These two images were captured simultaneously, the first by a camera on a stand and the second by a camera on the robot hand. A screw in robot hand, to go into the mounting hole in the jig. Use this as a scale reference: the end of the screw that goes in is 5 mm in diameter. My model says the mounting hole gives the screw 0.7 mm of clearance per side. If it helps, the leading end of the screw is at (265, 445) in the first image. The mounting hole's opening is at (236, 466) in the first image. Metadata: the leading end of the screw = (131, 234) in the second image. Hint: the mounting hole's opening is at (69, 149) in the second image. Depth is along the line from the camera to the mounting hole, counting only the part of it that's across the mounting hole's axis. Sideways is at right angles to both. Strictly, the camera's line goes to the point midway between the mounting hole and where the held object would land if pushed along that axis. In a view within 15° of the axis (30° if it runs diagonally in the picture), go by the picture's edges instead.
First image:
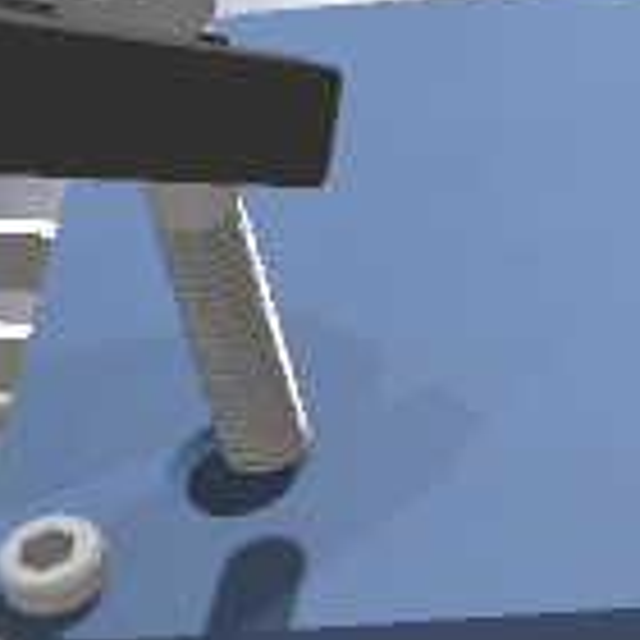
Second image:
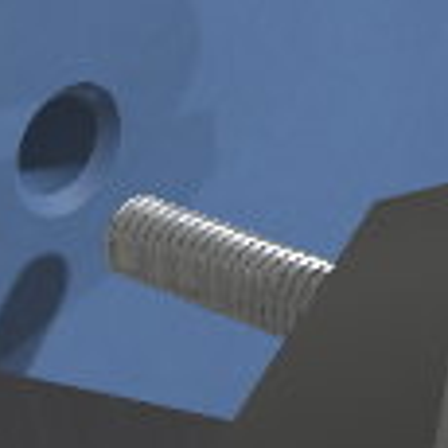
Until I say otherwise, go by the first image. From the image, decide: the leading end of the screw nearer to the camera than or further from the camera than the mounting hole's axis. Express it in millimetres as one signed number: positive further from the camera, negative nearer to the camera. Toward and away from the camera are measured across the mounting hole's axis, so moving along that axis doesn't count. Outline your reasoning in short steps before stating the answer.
The first image: tip at (265, 445), mounting hole at (236, 466)
The second image: tip at (131, 234), mounting hole at (69, 149)
Let g be the gap along the axis, d the offset away from the first image's camera, and s the offset to the right in the first image
s ≈ 1.9 mm
In the first image it looks 0.6 mm out along the axis: 0.76 g + 0.65 d = 0.6
In the second image it looks 3.1 mm across the axis (down is positive): -0.94 d - 0.34 s = 3.1
Solving: g = 4.2 mm, d = -4.0 mm
Answer: -4.0

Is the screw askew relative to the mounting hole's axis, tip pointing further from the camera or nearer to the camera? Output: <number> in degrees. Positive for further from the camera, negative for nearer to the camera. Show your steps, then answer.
Tip at (265, 445)
20 mm back along its center line: (179, 149)
If it were straight, that would be at (175, 160)
The difference has a component of 9.8 px further from the camera
At about 11.6 px/mm, that's 9.8 / 11.6 = 0.8 mm
Its tail end leans asin(0.8 / 20) = 2° that way, so its tip points nearer to the camera
Answer: -2

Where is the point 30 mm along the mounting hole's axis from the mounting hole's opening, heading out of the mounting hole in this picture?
(97, 37)

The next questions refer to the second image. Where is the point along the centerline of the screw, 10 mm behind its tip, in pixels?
(263, 283)

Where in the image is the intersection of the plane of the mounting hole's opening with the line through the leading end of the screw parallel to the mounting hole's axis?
(79, 211)

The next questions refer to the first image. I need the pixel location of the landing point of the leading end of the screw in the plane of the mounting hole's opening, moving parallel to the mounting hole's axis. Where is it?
(282, 500)
